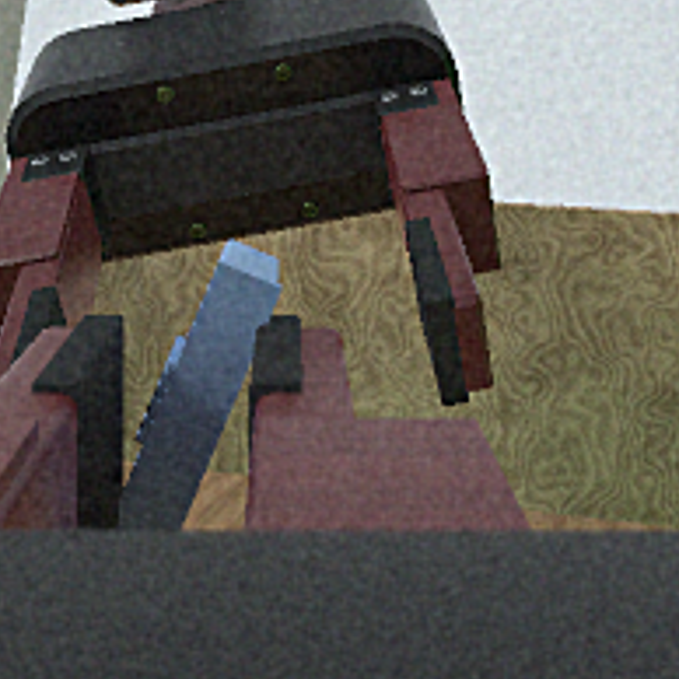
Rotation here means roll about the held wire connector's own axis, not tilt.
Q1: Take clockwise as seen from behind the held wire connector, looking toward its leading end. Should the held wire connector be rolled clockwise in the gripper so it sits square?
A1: no
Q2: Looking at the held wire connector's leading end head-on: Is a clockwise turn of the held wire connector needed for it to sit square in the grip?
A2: yes
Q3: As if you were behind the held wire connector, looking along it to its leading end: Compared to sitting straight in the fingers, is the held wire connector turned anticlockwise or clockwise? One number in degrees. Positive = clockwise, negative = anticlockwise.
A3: 23
